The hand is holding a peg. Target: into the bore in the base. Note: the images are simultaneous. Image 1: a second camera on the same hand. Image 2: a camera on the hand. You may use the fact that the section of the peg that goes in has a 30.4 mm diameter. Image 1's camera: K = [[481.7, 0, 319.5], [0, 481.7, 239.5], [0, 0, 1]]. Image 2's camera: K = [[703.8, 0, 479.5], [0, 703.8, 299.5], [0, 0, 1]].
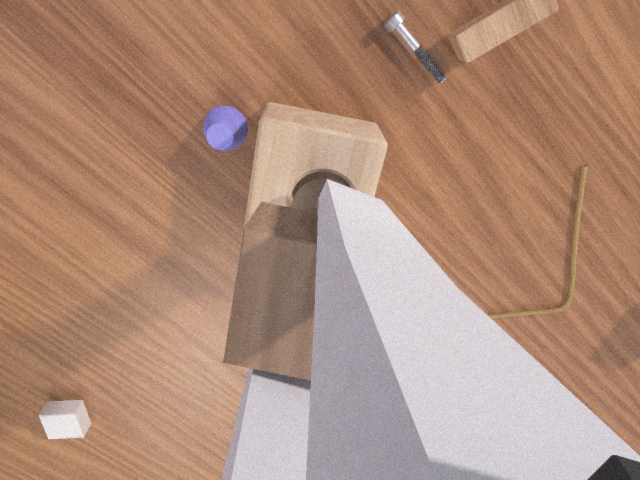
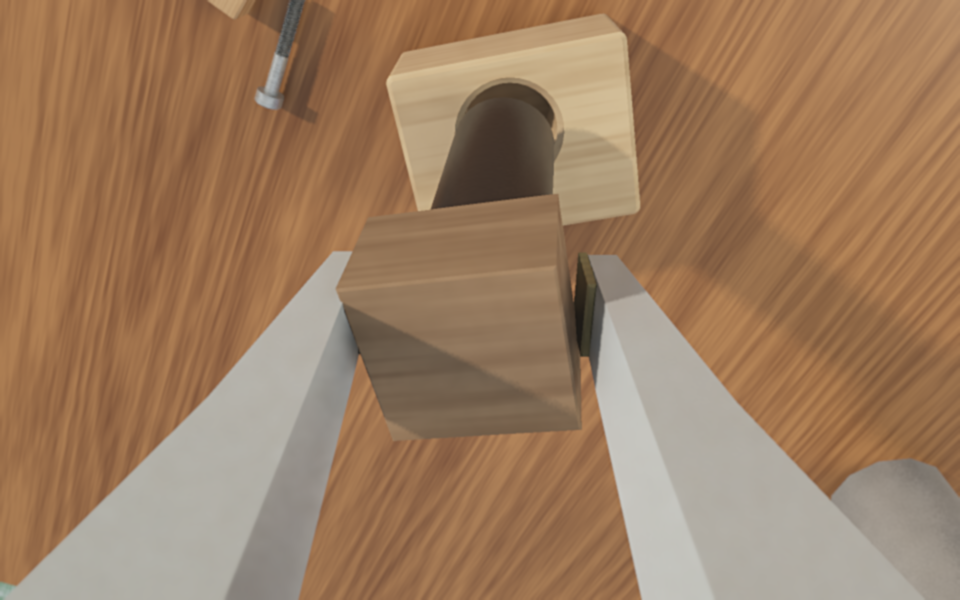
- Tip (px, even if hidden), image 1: x=324, y=209
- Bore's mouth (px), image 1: x=322, y=203
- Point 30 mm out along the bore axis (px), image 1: x=323, y=229
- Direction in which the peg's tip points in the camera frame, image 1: [0.05, -0.33, 0.94]
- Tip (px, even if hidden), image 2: x=504, y=144
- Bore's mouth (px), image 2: x=509, y=133
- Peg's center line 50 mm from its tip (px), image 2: x=489, y=228
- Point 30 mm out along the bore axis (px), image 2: x=511, y=165
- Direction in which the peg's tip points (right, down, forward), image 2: [0.10, -0.59, 0.80]
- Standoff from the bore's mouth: 12 mm
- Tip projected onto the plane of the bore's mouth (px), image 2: x=504, y=132
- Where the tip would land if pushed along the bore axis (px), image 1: x=324, y=200

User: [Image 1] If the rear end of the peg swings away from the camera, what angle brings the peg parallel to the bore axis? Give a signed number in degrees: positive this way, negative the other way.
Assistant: +7

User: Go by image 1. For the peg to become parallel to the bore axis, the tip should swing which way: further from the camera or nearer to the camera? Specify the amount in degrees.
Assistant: Nearer, 7°

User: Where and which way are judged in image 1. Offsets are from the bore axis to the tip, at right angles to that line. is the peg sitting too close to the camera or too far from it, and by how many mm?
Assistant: too close to the camera, 1 mm

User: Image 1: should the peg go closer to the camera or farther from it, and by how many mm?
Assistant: farther from the camera, 1 mm

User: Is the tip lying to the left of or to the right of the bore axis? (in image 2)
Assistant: Left

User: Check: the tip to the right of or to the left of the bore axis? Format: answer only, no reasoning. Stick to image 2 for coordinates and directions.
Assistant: Left
